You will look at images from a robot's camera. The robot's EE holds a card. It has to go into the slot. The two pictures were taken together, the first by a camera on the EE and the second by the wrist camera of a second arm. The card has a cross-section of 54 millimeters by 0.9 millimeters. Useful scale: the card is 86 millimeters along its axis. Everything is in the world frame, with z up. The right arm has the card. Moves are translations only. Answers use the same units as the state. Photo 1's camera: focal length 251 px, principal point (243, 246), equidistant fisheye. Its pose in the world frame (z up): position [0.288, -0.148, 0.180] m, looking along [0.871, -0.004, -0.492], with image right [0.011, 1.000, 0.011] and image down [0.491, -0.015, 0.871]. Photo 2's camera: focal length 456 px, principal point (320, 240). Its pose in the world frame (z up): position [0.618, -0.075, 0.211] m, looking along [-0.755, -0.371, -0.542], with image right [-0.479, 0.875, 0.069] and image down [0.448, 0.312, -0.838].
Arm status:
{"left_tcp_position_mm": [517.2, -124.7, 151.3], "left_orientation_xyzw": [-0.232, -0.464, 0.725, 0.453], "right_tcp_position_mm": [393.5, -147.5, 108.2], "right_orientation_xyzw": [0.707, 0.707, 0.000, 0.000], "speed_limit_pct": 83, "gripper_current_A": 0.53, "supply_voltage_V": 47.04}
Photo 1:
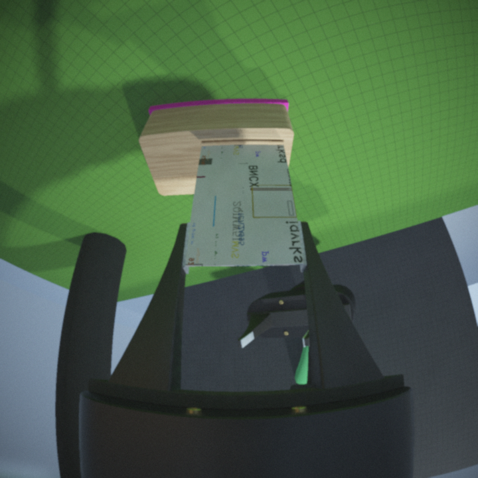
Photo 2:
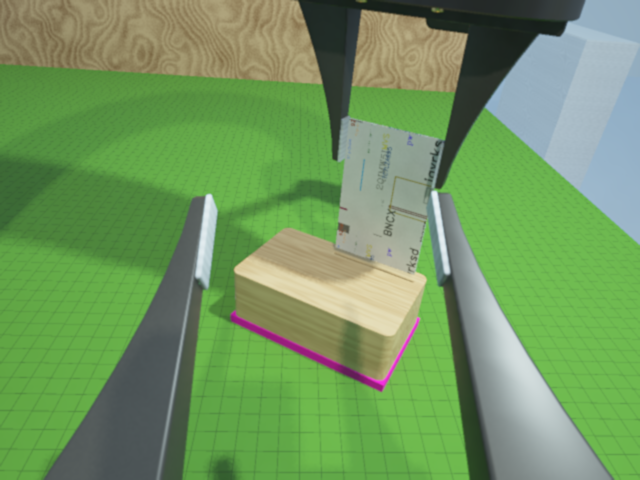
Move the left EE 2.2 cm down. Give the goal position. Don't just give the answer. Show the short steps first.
Now at [517.2, -124.7, 151.3]
Move by [0.0, 0.0, -22.0]
x: 517.2 + 0.0 = 517.2
y: -124.7 + 0.0 = -124.7
z: 151.3 - 22.0 = 129.3
Final answer: [517.2, -124.7, 129.3]
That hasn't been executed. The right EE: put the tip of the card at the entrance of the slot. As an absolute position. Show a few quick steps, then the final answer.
Now at [393.5, -147.5, 108.2]
Move by [0.0, -0.3, -4.7]
x: 393.5 + 0.0 = 393.5
y: -147.5 - 0.3 = -147.8
z: 108.2 - 4.7 = 103.5
Final answer: [393.5, -147.8, 103.5]
